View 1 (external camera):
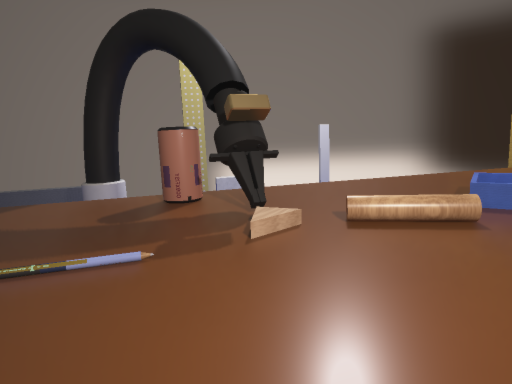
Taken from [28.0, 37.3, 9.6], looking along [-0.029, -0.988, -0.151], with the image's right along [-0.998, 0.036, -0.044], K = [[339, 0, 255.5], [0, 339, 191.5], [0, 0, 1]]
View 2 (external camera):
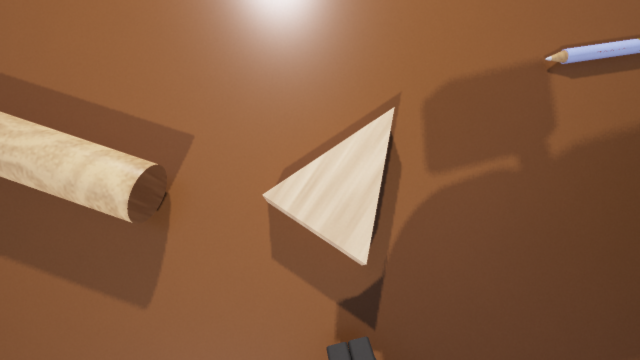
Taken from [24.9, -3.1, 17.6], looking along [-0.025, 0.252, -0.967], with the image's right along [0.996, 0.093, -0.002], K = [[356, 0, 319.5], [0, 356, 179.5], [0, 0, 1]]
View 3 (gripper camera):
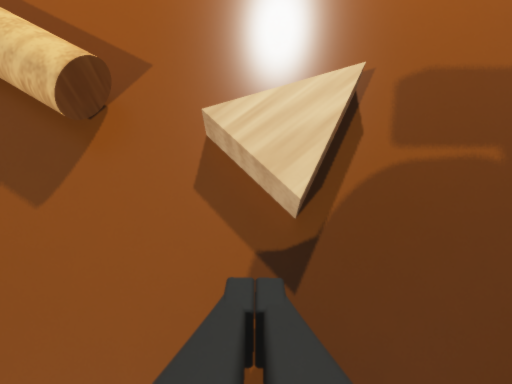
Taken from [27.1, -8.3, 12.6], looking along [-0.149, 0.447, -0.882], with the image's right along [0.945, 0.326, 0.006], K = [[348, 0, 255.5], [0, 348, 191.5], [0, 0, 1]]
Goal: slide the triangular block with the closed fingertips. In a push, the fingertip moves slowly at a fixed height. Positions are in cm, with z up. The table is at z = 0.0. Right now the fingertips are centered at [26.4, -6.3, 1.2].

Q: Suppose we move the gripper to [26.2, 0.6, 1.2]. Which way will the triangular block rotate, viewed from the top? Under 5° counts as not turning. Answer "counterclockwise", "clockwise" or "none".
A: counterclockwise
